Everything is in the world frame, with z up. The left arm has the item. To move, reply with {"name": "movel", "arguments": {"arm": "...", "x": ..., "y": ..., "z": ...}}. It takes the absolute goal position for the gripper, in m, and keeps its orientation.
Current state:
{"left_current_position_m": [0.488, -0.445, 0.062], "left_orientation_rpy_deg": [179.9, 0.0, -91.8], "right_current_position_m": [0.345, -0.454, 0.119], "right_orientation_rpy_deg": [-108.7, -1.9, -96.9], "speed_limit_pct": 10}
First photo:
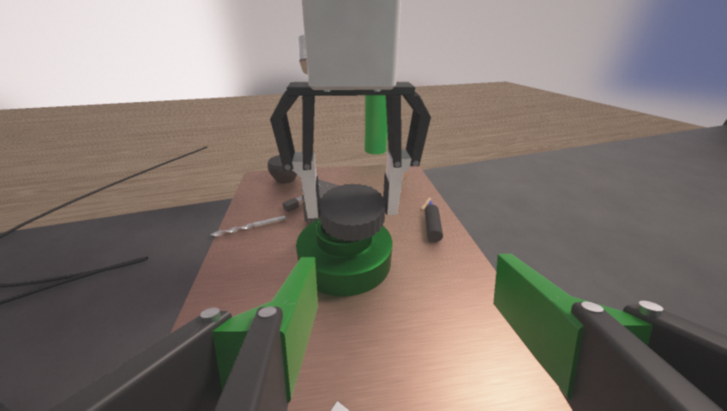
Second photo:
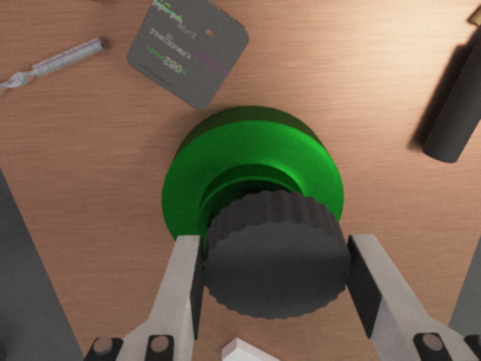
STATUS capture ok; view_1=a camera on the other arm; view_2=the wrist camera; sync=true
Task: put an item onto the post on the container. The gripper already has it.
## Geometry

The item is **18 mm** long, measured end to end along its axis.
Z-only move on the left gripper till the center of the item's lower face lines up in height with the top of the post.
{"name": "movel", "arguments": {"arm": "left", "x": 0.488, "y": -0.445, "z": 0.052}}
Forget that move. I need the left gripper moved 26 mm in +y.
{"name": "movel", "arguments": {"arm": "left", "x": 0.488, "y": -0.419, "z": 0.062}}
